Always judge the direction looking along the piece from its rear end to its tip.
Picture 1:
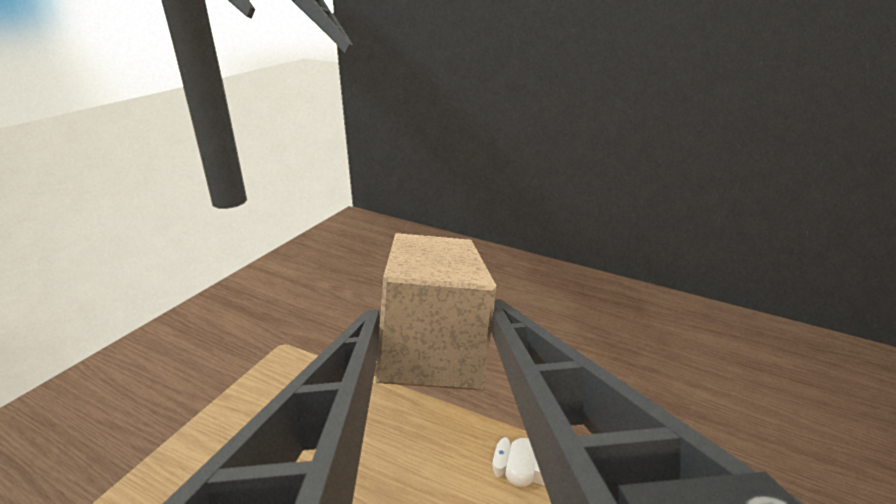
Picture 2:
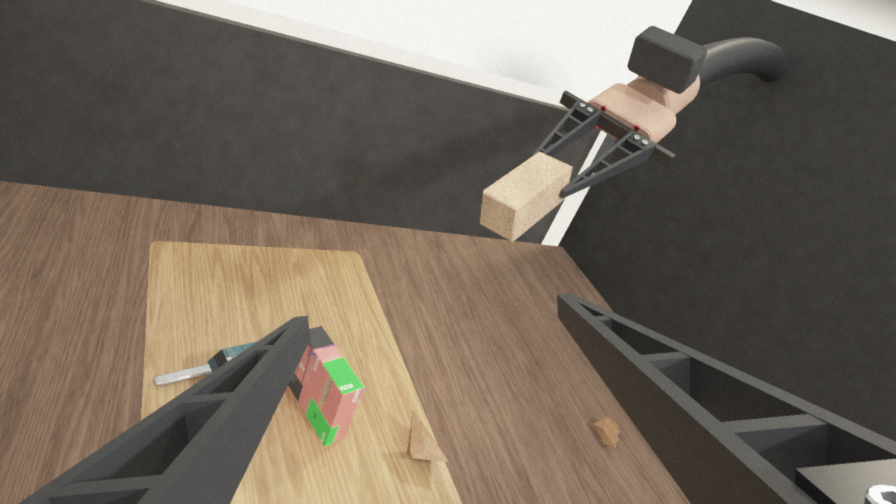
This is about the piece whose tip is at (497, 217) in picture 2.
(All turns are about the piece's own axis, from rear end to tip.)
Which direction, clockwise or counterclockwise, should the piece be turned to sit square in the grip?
Counterclockwise

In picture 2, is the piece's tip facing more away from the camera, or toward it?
Toward
